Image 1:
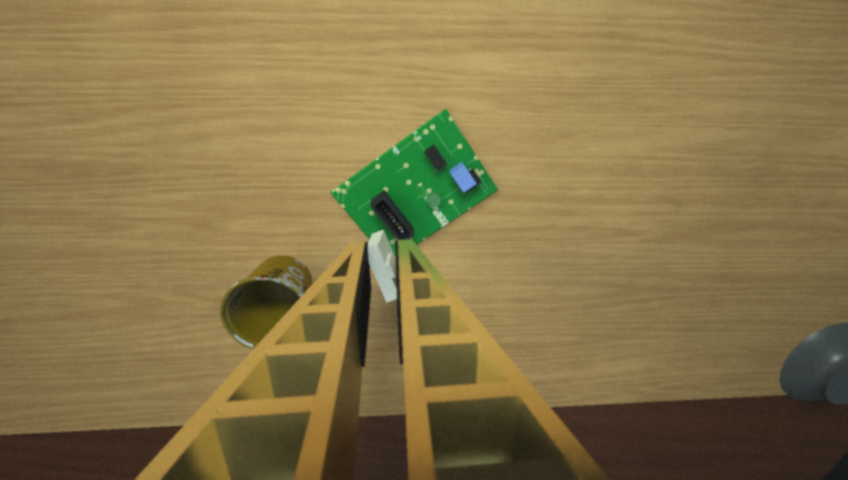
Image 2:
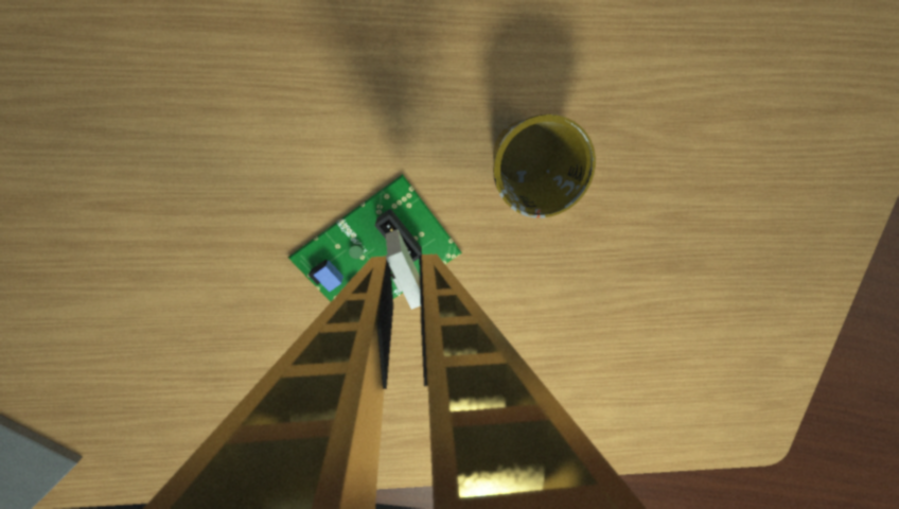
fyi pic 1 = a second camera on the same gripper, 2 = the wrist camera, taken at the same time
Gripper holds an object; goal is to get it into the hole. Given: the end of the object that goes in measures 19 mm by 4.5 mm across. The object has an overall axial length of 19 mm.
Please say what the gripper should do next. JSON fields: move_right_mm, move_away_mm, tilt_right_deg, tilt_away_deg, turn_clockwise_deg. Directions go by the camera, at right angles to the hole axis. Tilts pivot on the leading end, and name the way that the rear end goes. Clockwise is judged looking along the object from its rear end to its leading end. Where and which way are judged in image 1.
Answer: {"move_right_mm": 2.0, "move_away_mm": -4.5, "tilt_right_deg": 5, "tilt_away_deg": 4, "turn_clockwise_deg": -15}
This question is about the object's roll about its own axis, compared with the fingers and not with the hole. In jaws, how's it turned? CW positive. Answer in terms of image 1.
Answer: -19°
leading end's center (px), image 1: [387, 254]
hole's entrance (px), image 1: [392, 220]
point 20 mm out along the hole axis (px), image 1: [392, 238]
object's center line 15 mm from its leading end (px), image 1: [383, 269]
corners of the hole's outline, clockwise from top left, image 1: [374, 206], [383, 199], [410, 234], [401, 240]
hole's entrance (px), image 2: [398, 240]
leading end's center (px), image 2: [402, 254]
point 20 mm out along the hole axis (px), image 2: [397, 260]
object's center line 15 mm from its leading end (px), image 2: [405, 275]
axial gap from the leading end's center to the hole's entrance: 24 mm
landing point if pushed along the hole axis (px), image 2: [403, 230]
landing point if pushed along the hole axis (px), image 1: [388, 230]
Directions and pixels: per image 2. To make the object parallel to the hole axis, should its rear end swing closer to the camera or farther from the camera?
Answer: closer
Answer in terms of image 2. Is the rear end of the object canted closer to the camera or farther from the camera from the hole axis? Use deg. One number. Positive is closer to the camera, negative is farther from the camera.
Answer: -4
